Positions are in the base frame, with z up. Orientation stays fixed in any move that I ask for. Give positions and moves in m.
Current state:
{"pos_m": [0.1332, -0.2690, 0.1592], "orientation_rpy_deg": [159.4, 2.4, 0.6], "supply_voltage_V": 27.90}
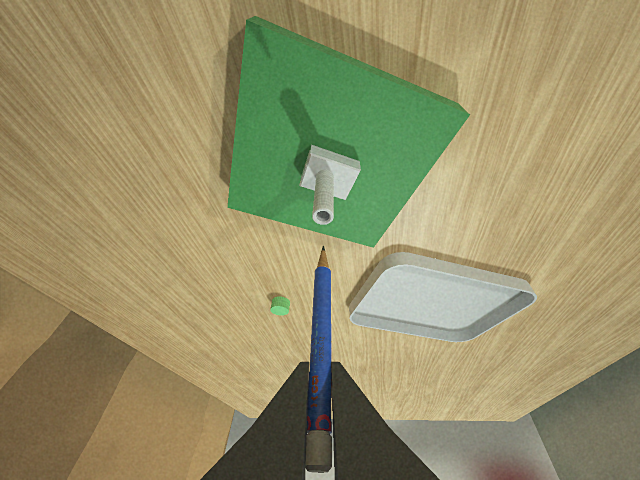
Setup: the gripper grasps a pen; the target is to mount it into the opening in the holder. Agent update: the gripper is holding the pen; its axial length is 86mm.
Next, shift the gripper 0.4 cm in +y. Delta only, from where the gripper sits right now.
[0.0000, 0.0040, 0.0000]
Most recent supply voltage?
27.90 V
